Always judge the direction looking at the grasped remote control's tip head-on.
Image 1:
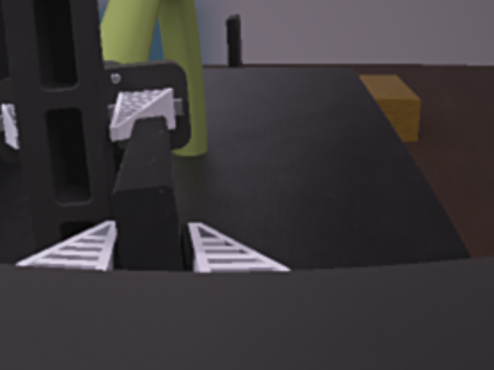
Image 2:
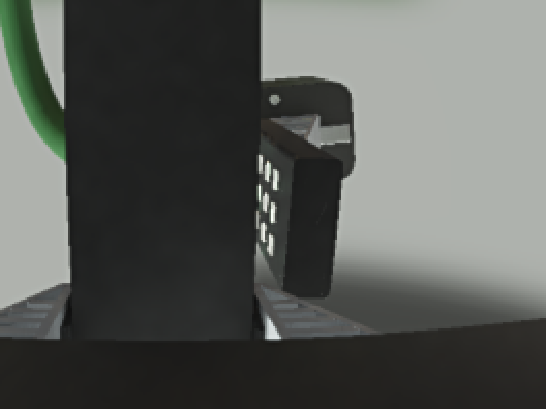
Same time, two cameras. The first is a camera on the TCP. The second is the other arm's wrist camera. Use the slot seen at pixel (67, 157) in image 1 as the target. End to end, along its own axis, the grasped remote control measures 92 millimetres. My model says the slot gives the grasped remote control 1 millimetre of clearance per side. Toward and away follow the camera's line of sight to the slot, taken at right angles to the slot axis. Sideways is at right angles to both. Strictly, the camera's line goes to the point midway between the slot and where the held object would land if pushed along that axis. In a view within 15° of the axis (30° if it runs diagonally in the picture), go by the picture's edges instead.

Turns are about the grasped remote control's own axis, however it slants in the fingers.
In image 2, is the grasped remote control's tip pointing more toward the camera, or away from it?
Toward

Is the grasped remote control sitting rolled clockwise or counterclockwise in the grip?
Clockwise

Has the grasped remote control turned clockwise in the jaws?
Yes
